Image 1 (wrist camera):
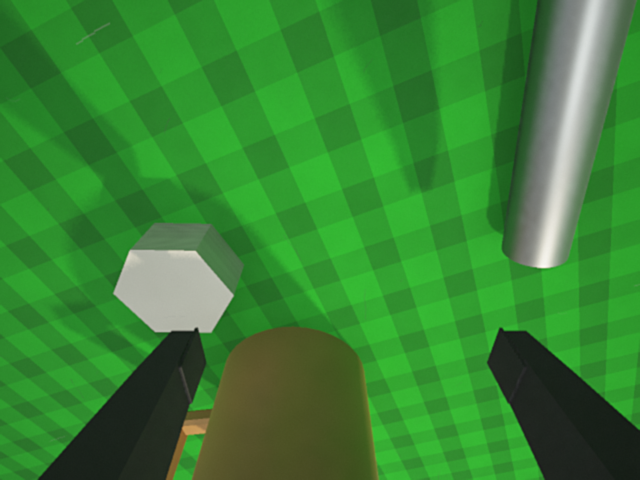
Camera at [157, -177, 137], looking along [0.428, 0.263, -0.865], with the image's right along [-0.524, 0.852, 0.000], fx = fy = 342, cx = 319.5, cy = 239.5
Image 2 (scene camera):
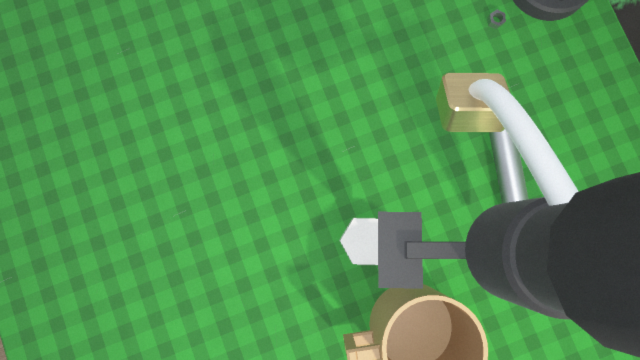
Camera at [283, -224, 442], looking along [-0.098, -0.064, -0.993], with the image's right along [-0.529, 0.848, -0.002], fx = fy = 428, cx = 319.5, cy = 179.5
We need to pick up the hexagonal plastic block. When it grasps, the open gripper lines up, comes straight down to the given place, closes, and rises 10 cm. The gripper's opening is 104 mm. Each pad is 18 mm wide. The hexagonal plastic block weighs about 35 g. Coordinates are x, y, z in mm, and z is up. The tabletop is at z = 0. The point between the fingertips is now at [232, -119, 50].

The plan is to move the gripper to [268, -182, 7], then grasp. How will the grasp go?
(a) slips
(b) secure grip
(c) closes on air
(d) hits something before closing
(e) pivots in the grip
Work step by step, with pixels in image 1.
Open fingertips: [72, 268] and [297, 268]
Their height above the table: 7 mm
Way in: clear.
The fingers overlap it by 16 mm from their tips.
Width at the pads: 50 mm
Once gripped, the pads press on it head-on.
Weight: about 35 g
Center of mass: [183, 278], 2 mm horizontally from the middle of where it's gripped
The pads can hold that.
Answer: b

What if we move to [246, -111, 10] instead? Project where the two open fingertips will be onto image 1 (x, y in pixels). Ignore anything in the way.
[231, 305] and [446, 305]

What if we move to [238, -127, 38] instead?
[187, 323] and [454, 323]

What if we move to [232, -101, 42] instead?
[251, 346] and [515, 346]

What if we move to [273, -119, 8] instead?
[197, 330] and [398, 330]

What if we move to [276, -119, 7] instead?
[195, 332] and [395, 332]
